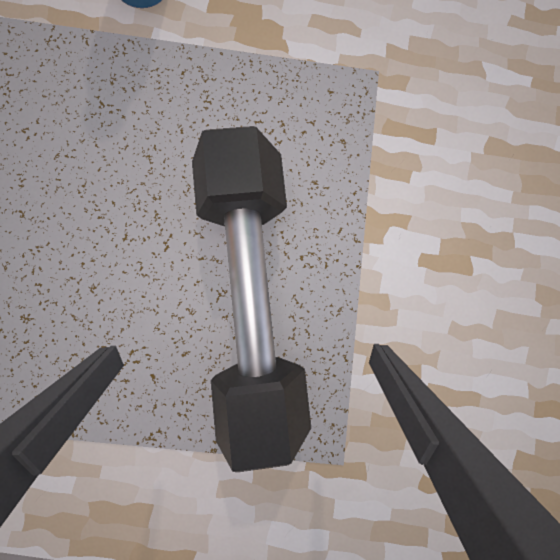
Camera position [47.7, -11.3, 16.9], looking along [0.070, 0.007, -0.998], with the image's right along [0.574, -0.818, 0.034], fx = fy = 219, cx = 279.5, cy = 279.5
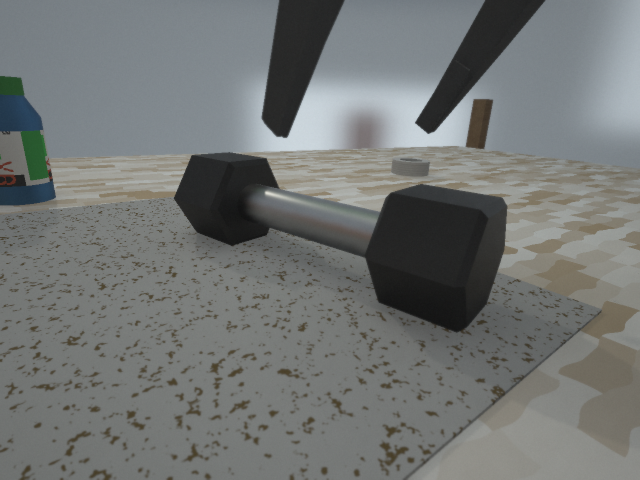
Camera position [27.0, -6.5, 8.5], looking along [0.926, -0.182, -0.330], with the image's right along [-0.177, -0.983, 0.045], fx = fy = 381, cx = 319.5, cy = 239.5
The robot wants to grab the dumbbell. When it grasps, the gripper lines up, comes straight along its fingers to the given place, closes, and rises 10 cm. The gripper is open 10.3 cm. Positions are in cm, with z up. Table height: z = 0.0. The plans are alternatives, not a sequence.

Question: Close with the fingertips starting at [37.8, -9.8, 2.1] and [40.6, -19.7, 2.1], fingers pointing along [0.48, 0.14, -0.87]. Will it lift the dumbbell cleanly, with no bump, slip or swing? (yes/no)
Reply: no

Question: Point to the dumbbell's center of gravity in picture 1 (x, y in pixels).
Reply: [249, 291]

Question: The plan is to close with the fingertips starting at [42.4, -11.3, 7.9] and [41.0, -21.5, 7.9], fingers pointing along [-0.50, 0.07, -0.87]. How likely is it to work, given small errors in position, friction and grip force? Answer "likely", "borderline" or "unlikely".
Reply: unlikely
